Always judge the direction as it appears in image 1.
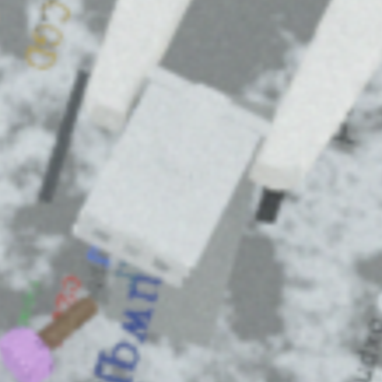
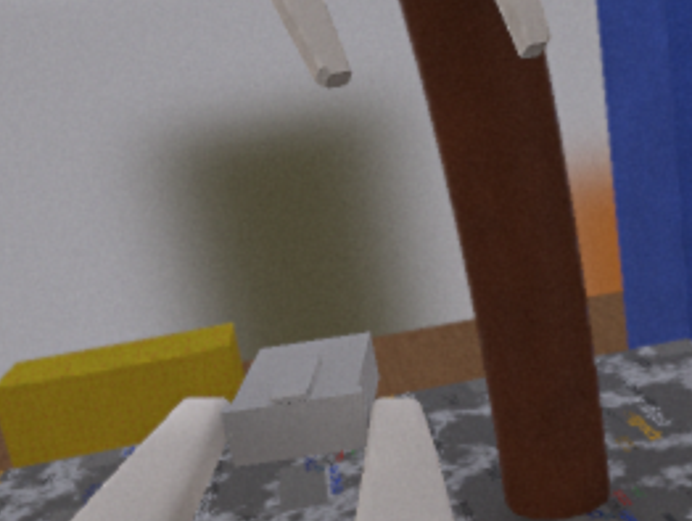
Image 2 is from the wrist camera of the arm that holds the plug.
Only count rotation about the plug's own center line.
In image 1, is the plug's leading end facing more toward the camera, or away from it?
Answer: Toward
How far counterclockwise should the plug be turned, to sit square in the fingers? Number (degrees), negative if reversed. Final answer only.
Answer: 10
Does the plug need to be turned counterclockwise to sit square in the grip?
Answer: Yes
